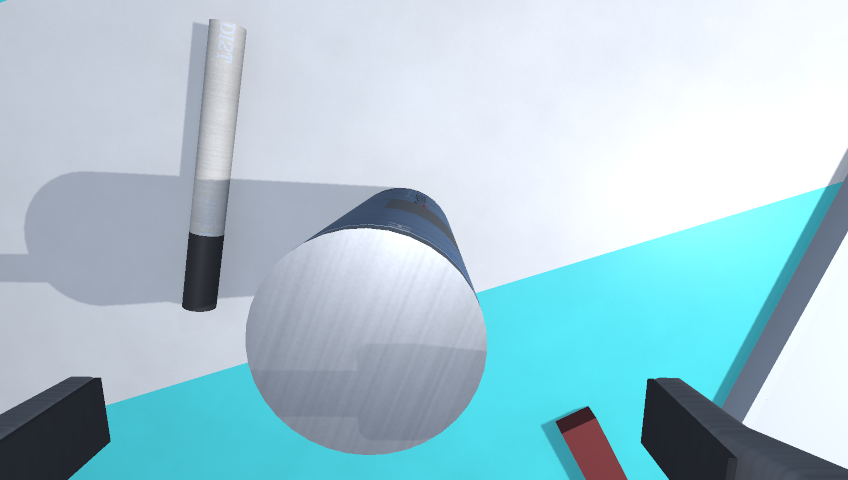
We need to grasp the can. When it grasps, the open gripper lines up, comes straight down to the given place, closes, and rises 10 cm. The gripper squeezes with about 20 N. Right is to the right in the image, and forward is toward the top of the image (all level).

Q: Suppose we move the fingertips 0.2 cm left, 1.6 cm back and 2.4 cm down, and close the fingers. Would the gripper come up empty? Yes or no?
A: Yes

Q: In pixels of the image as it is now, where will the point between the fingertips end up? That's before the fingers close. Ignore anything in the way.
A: (378, 412)

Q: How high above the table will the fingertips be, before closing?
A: 12.0 cm

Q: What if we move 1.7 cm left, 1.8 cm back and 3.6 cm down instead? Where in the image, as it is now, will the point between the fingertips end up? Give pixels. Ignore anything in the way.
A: (332, 395)

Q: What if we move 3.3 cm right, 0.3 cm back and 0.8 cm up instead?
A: (554, 452)

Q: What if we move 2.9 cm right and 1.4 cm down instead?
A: (507, 374)

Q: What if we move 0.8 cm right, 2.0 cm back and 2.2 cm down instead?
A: (418, 429)
